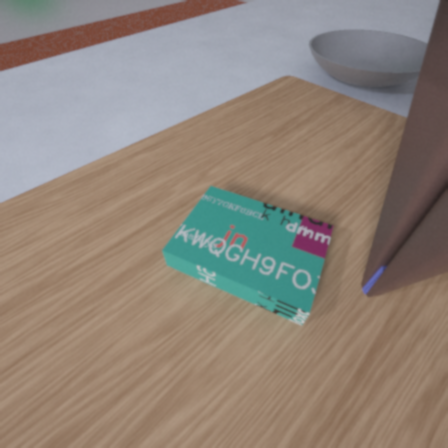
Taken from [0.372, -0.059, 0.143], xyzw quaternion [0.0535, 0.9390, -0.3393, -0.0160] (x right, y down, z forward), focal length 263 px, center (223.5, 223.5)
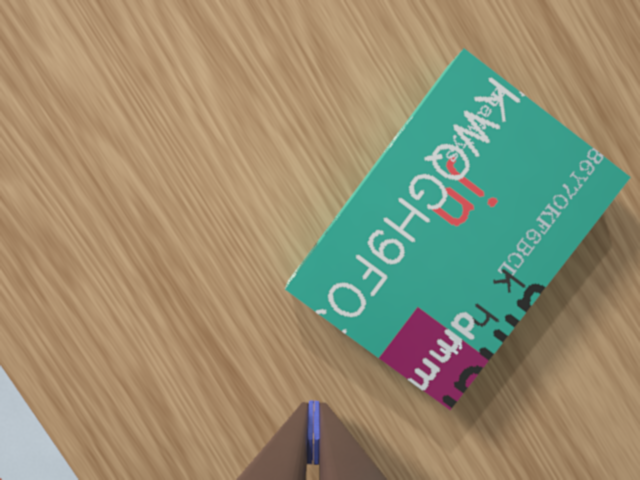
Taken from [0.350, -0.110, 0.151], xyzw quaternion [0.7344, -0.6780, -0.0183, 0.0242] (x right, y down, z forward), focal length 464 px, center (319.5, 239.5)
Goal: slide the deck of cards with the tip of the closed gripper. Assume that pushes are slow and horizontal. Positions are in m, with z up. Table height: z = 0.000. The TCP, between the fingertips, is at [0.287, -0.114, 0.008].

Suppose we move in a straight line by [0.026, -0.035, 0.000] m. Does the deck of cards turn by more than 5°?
Yes.

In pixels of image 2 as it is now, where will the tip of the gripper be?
[431, 339]

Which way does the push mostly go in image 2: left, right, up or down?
right
